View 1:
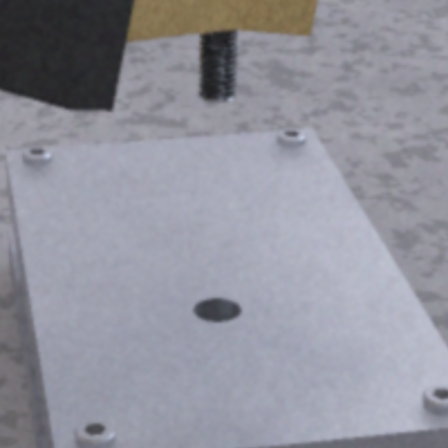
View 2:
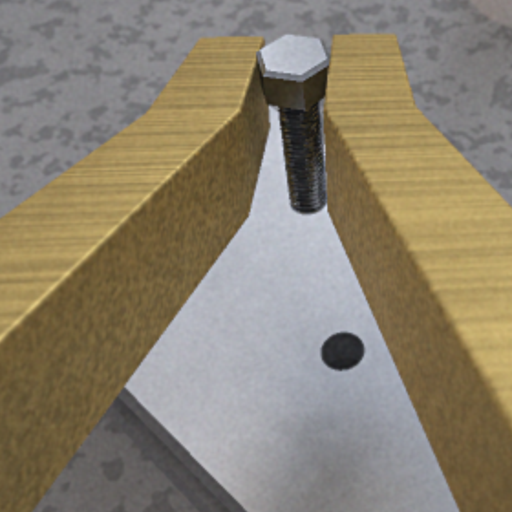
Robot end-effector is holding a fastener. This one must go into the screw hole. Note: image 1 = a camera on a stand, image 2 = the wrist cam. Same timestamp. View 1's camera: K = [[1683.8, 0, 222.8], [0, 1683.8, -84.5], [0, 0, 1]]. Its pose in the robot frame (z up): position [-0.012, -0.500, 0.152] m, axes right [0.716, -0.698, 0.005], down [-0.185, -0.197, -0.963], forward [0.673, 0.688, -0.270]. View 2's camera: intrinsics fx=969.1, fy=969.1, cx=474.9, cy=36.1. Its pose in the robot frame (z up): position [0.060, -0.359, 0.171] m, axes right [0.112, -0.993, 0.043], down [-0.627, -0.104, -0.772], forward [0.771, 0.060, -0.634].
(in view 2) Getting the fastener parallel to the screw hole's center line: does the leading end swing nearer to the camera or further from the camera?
Further

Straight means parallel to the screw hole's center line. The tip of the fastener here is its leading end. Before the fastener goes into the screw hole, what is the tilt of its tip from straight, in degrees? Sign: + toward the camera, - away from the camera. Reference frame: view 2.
+3°

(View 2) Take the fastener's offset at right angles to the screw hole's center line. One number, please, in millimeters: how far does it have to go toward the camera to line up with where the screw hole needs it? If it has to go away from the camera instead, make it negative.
+5.6 mm
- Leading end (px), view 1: x=217, y=97
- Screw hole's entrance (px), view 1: x=217, y=310
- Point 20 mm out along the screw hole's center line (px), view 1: x=217, y=190
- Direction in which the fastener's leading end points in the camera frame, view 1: [-0.02, 0.97, 0.23]
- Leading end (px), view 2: x=308, y=201
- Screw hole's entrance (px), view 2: x=342, y=351
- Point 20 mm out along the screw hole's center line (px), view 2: x=337, y=278
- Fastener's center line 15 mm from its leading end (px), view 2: x=301, y=128
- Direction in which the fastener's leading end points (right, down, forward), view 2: [-0.03, 0.80, 0.60]
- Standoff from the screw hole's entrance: 32.5 mm
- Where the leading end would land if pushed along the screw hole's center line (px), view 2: x=321, y=325
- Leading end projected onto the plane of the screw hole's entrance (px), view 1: x=216, y=289

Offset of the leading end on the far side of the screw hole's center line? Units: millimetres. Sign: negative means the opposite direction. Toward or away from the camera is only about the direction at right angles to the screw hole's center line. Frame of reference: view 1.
6.5

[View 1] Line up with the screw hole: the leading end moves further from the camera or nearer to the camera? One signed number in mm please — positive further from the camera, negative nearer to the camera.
-6.5
